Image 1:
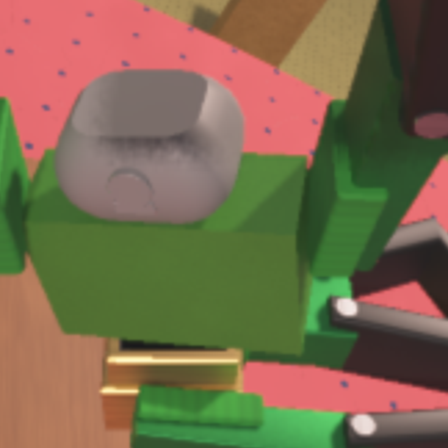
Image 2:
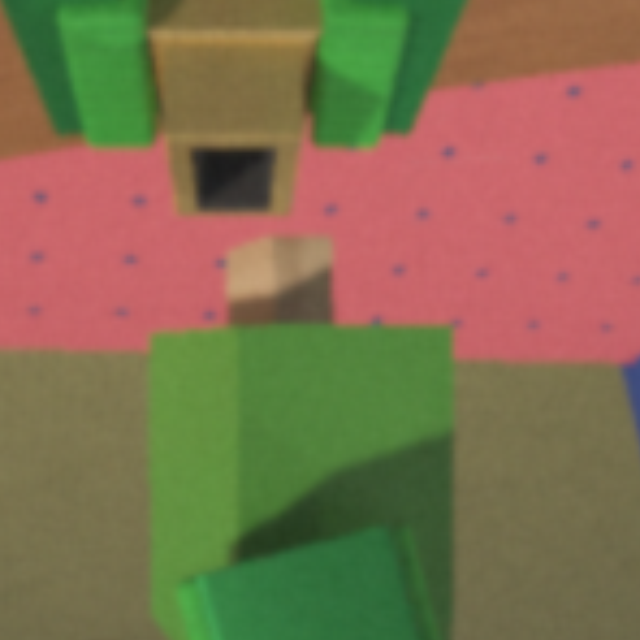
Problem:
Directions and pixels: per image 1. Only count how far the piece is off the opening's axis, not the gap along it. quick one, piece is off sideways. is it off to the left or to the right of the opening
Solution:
to the right
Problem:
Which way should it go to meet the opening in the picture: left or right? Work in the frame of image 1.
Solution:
Left
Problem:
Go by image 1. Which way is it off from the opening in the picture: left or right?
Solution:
Right
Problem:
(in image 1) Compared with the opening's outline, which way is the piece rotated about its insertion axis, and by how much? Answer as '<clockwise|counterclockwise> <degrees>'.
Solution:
clockwise 12.1
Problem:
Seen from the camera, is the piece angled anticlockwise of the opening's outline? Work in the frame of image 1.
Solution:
No
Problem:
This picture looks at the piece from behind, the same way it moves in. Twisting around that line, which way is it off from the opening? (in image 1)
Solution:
Clockwise.
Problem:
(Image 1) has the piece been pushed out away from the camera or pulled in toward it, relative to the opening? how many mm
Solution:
pulled in toward the camera, 3.5 mm
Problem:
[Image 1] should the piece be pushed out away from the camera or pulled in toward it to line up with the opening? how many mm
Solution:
pushed out away from the camera, 3.5 mm
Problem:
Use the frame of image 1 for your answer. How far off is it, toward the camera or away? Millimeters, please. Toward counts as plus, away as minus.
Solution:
+3.5 mm
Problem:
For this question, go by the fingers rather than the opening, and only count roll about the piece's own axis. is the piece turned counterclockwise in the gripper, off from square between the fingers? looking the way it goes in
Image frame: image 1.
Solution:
no
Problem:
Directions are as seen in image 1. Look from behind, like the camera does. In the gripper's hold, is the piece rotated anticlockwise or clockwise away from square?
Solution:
It's rotated clockwise by 12.1 degrees.
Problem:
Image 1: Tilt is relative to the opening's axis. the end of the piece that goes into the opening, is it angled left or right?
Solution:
right
